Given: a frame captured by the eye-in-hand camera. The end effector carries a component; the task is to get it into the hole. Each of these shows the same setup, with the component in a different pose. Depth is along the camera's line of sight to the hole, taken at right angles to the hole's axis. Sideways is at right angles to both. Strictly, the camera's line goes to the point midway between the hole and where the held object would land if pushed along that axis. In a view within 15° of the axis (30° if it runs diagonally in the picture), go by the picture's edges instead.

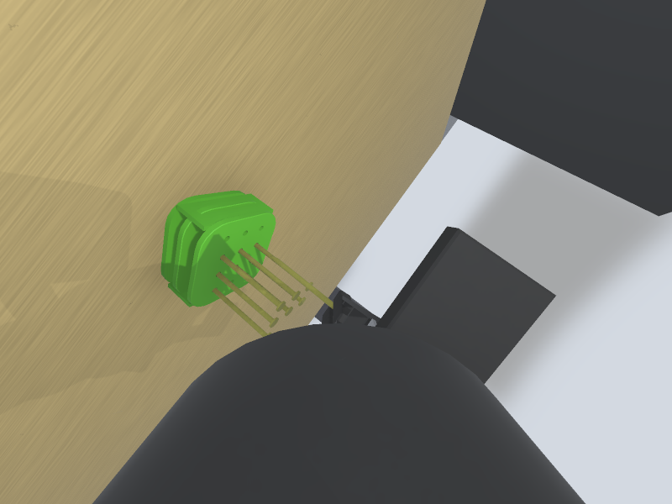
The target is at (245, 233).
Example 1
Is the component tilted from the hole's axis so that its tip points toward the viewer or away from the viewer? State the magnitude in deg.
2° away
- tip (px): (270, 255)

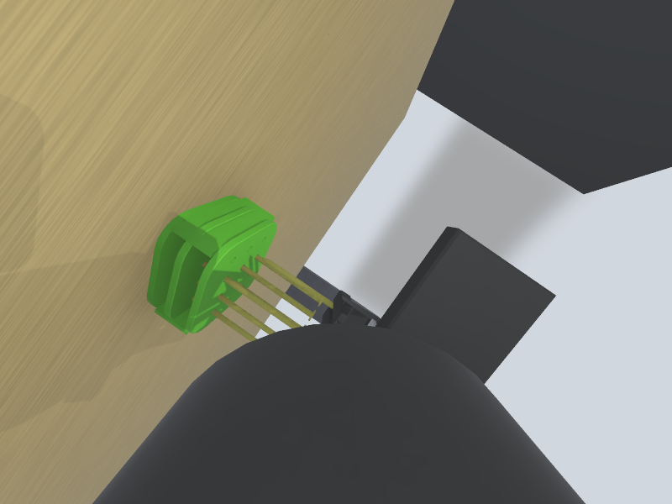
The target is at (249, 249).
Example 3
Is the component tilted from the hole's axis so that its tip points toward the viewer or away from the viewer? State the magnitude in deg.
0°
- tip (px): (261, 257)

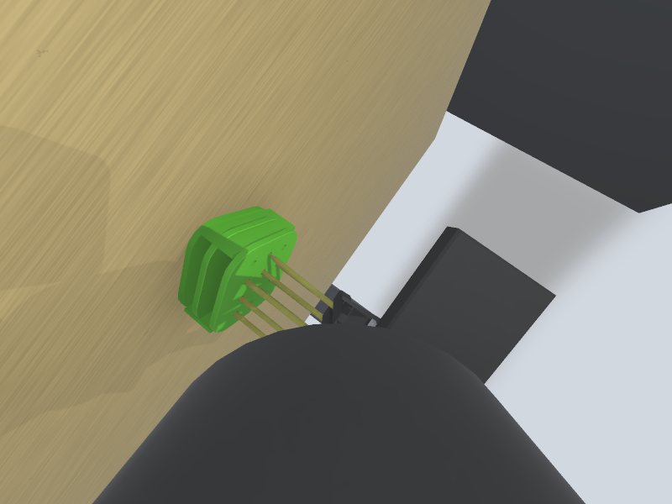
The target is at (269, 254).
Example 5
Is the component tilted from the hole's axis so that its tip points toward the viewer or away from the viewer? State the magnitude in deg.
3° away
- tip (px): (269, 254)

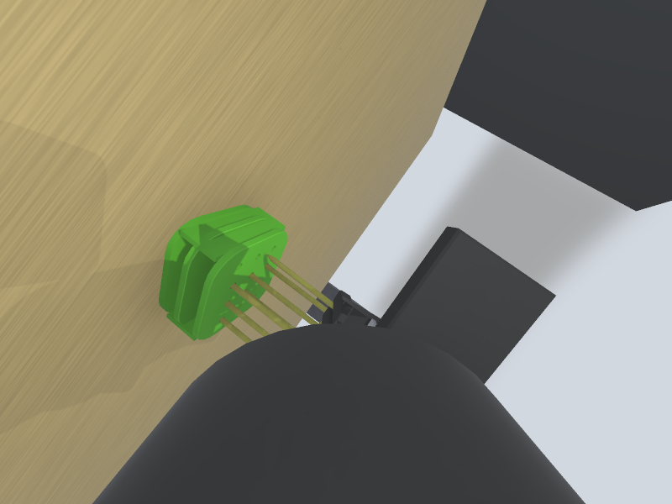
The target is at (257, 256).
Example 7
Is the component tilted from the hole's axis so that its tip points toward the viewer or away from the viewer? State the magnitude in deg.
2° toward
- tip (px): (266, 254)

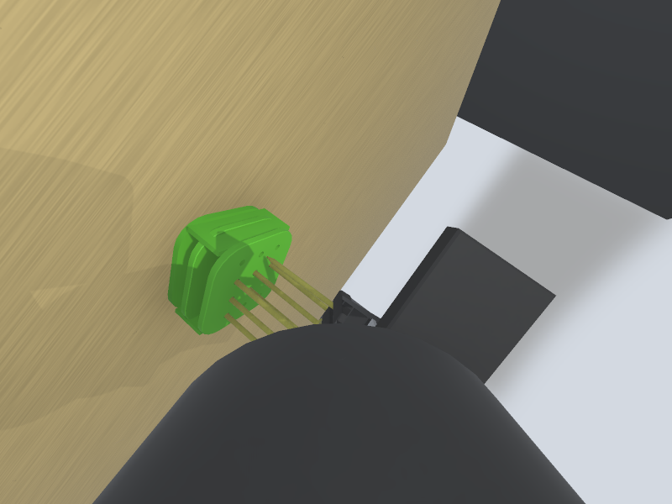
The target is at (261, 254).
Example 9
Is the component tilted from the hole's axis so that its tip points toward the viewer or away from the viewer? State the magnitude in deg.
2° toward
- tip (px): (266, 256)
